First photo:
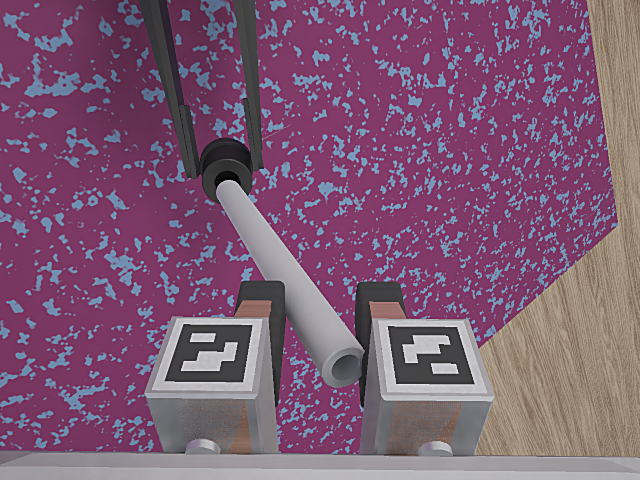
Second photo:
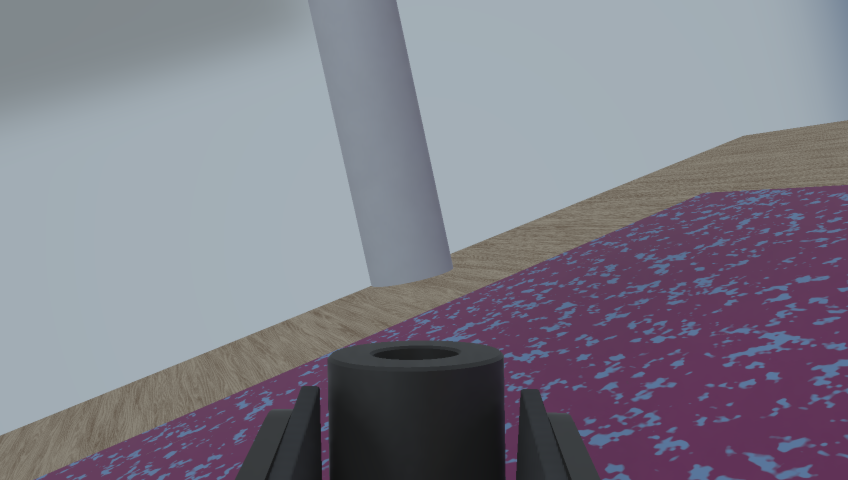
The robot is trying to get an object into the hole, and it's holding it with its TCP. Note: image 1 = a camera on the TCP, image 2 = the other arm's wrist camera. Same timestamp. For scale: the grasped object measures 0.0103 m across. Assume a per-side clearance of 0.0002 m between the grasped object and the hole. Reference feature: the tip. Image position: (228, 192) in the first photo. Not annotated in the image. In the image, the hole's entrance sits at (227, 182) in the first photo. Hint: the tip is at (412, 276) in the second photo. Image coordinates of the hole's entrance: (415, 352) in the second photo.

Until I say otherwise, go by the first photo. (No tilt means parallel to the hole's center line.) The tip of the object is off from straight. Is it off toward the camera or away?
away

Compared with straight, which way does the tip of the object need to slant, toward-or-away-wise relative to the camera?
Toward the camera

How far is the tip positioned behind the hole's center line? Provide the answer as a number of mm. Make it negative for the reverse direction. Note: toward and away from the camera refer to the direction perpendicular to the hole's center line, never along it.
+0.2

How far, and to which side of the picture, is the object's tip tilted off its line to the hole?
11° to the left

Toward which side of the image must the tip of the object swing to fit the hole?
Right

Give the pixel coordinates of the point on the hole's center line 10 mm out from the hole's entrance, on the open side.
(227, 192)

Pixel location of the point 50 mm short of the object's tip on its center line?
(260, 239)

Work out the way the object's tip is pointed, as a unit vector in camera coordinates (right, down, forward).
[-0.37, -0.38, 0.85]

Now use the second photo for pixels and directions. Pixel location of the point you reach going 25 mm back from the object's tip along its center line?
(368, 74)

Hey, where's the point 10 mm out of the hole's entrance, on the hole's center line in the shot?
(414, 270)

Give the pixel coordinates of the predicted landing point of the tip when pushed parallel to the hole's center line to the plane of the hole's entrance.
(413, 352)

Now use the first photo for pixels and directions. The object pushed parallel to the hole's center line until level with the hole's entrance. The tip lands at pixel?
(228, 183)
